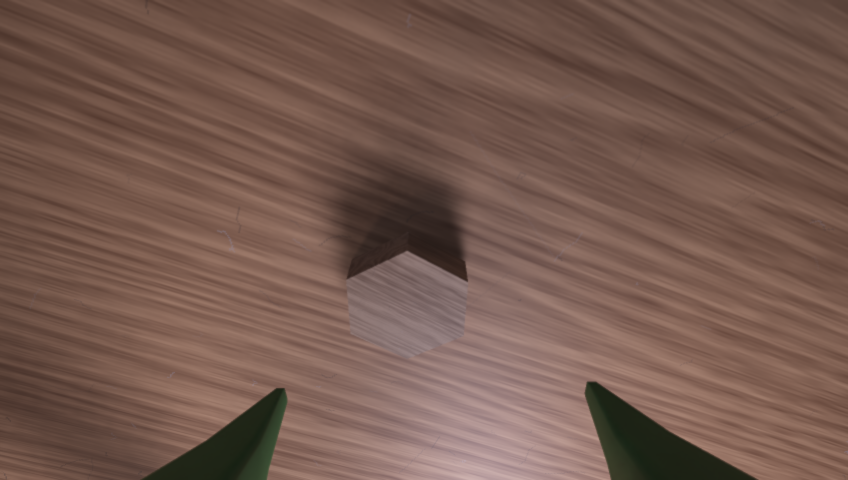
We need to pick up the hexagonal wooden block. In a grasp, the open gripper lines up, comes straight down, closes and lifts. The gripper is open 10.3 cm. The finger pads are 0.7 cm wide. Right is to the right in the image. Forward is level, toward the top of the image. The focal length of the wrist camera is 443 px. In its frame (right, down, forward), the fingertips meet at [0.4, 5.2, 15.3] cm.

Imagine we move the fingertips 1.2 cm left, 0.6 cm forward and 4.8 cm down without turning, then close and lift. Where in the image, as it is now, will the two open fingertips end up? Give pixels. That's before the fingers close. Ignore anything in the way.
[287, 296] and [524, 289]

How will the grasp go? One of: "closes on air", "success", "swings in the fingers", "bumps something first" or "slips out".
success
